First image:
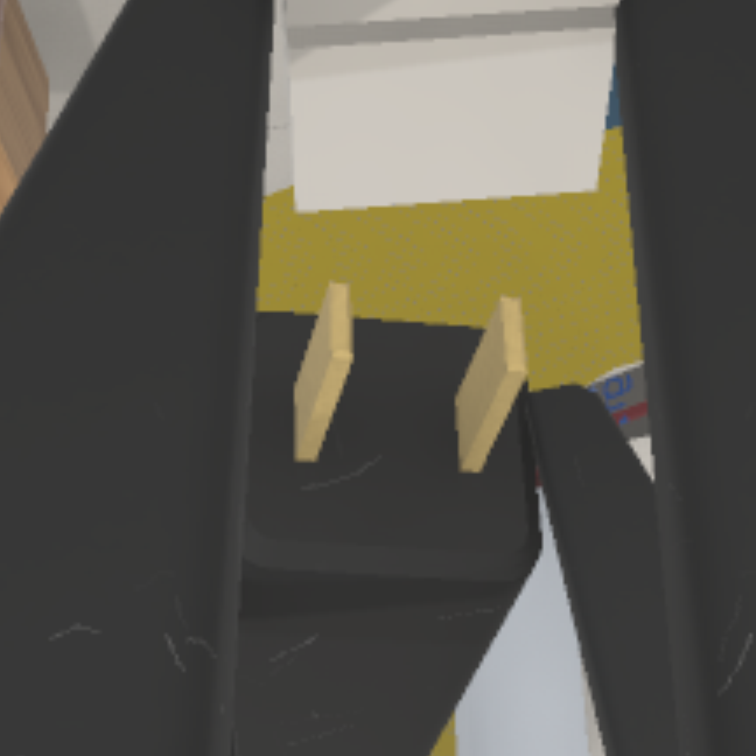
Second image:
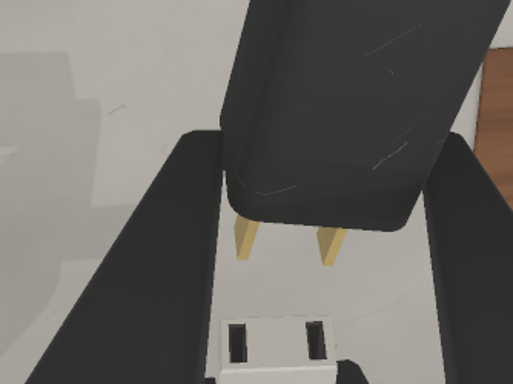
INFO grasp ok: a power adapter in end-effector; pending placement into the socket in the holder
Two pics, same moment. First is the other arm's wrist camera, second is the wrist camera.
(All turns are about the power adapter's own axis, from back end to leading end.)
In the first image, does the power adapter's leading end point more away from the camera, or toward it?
toward
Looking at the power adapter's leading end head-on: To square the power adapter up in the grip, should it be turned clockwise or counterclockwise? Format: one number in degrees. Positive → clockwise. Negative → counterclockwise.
-8
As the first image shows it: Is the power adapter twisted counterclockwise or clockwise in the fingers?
clockwise
